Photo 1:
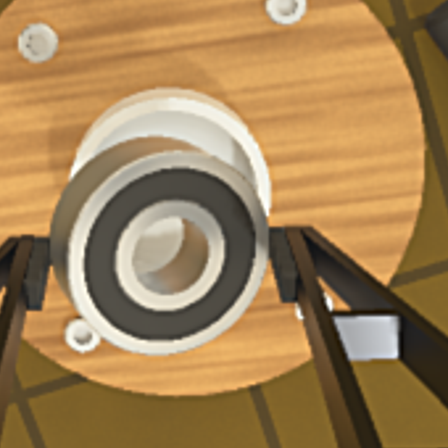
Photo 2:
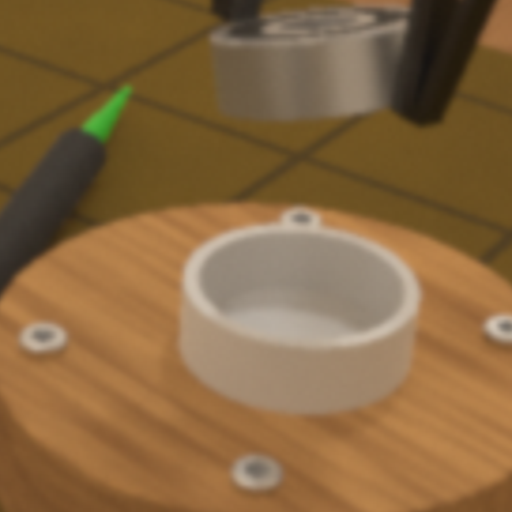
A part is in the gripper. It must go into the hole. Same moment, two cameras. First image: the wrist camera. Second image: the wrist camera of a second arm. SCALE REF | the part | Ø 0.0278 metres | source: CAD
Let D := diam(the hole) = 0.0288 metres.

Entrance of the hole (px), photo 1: (168,198)
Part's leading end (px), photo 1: (146,235)
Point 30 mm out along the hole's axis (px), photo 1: (172,250)
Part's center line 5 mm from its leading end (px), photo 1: (159,246)
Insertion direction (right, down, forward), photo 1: [0.10, -0.30, 0.95]
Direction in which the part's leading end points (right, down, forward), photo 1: [-0.23, -0.31, 0.92]
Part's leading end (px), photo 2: (325,97)
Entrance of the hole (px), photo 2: (302,282)
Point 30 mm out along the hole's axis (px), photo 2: (321,87)
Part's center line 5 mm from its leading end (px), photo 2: (321,58)
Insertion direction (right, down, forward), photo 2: [-0.11, 0.87, 0.49]
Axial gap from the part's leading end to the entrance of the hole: 30.6 mm
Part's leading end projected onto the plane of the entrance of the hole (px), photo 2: (305,298)
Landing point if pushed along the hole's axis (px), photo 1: (146,184)

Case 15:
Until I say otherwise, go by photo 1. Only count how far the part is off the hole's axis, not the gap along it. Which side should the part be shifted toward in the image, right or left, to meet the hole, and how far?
Right, 3.5 mm

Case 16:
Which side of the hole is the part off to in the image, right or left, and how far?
Left, 3.5 mm

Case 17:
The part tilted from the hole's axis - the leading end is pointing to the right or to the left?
Left

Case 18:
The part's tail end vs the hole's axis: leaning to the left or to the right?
Right

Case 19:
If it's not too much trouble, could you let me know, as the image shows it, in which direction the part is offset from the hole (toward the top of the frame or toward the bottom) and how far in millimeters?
Toward the top of the frame, 2.2 mm

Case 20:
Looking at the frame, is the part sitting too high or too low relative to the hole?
Too high

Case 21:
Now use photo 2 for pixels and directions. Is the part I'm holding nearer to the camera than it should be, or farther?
It's nearer than it should be.
